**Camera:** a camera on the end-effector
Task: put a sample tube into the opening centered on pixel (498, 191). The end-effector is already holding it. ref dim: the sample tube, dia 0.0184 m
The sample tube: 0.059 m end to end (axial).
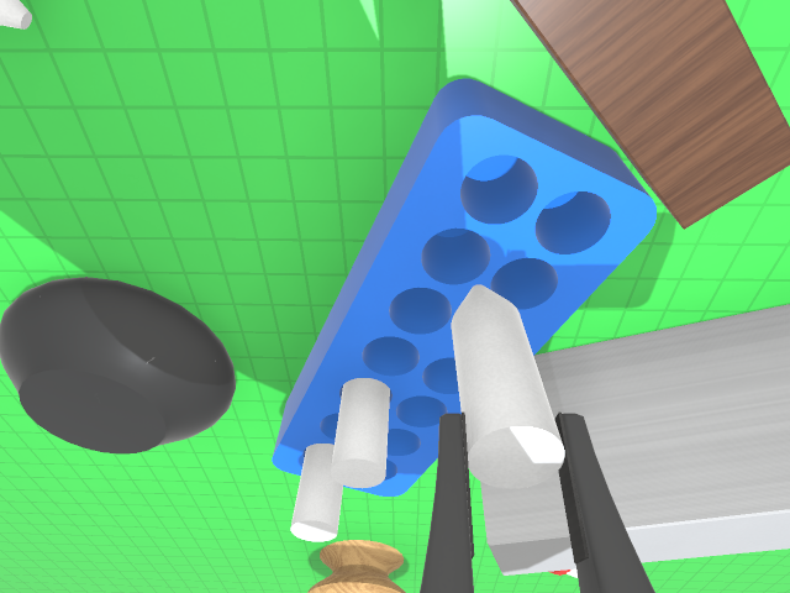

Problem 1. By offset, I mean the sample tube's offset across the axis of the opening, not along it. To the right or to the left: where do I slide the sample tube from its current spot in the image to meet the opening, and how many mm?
To the right, 11.0 mm
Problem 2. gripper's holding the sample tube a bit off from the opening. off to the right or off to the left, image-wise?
to the left
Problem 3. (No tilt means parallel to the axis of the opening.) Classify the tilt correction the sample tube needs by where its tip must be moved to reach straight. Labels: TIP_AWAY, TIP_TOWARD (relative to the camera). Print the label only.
TIP_TOWARD
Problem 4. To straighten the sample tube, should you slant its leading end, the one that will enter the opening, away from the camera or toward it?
toward
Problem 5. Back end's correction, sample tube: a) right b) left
b
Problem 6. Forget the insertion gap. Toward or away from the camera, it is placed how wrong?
Too far away from the camera
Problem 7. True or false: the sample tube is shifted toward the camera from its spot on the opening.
False
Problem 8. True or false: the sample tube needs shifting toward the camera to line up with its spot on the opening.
True
